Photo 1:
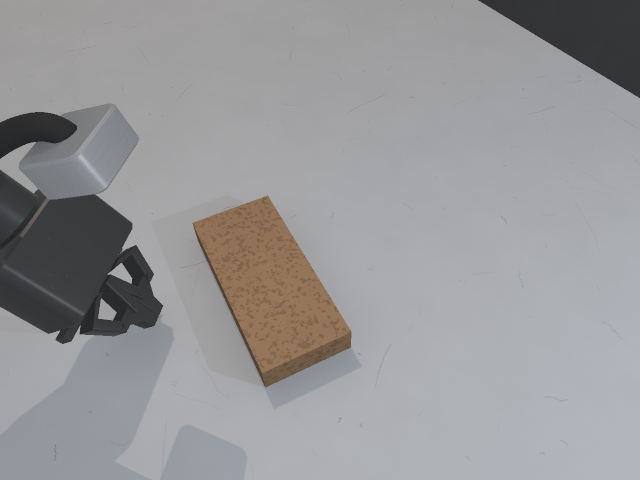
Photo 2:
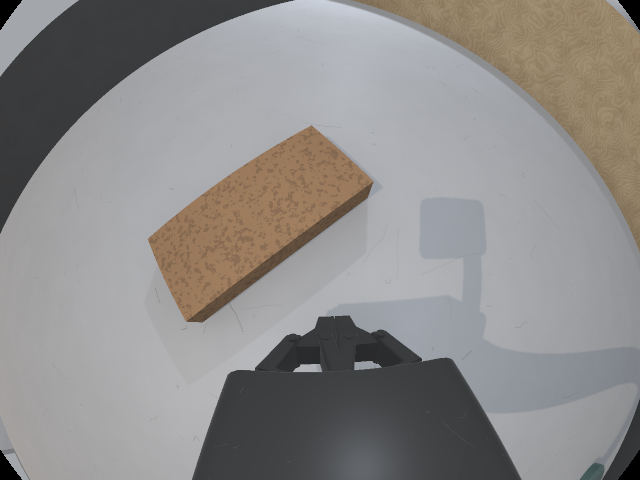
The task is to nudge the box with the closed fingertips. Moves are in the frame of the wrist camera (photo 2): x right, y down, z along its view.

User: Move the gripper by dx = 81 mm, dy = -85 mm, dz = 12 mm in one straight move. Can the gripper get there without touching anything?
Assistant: Yes
